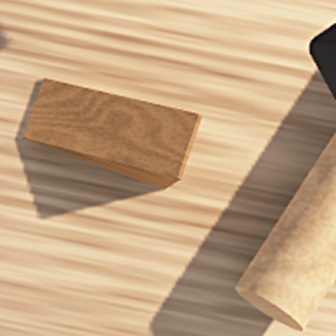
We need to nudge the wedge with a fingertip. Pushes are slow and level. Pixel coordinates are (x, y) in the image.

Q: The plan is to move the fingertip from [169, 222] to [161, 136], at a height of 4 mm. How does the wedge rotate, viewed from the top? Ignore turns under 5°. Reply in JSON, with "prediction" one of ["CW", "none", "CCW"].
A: {"prediction": "CCW"}
